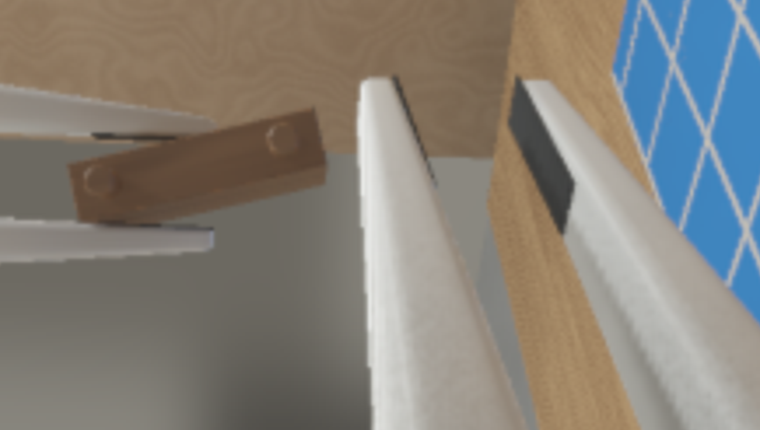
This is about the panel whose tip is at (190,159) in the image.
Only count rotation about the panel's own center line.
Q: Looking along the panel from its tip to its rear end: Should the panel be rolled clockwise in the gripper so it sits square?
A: Yes

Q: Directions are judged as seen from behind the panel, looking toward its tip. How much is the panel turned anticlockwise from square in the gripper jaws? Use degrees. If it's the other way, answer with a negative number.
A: -15

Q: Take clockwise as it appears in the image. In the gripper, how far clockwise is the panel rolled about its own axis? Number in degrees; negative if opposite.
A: -15

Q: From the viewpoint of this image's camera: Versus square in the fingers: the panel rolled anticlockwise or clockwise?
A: Anticlockwise
